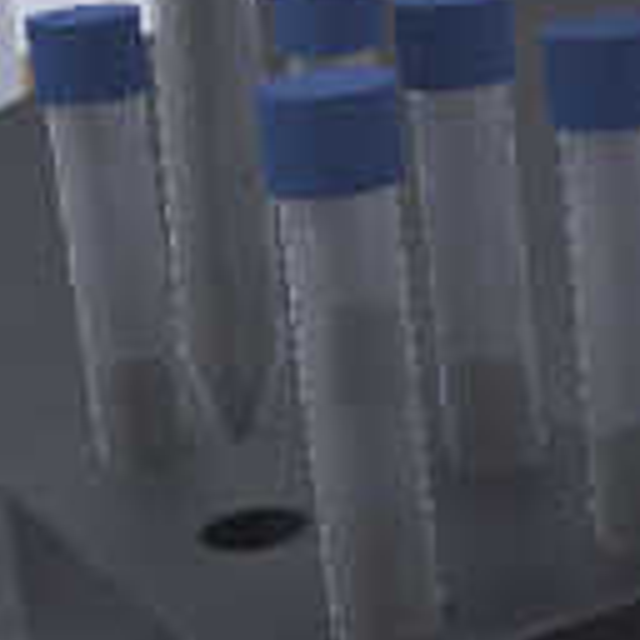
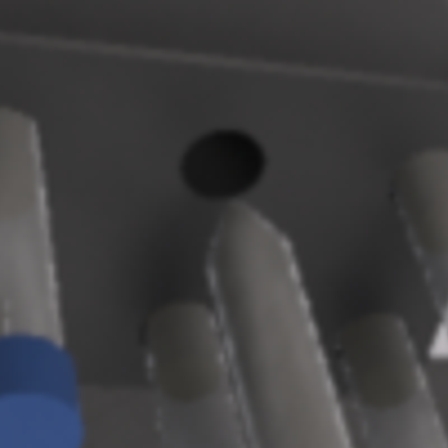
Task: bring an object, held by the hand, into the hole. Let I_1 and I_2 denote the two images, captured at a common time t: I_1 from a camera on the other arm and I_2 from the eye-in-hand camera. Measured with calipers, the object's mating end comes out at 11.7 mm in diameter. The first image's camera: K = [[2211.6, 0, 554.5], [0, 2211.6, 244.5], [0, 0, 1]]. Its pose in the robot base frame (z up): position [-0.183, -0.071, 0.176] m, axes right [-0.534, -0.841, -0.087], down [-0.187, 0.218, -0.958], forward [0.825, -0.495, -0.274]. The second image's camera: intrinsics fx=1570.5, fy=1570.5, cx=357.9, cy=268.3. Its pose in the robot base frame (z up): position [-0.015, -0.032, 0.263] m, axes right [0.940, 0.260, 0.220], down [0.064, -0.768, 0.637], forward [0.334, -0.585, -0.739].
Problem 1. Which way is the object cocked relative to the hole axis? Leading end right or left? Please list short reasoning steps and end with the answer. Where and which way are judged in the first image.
Leading end at [241, 444]
30 mm back along its center line: [218, 189]
If it were straight, that would be at [207, 194]
The difference has a component of 11.9 px right
At about 9.01 px/mm, that's 11.9 / 9.01 = 1.3 mm
Its back end leans asin(1.3 / 30) = 2° that way, so its leading end points left
Final answer: left

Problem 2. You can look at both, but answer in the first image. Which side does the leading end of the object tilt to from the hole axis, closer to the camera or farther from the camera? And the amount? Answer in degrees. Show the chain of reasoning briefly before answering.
If it were straight, the object would be seen about 70° from end-on
It's seen about 73° from end-on
Its back end leans 73 - 70 = 3° farther from the camera, so its leading end points closer to the camera
Final answer: 3° closer
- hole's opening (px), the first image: [254, 529]
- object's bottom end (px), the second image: [234, 207]
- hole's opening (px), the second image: [223, 165]
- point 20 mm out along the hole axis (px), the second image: [245, 250]
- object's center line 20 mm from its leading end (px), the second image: [261, 305]
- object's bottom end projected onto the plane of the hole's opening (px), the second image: [223, 163]
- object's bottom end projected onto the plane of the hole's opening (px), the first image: [252, 529]
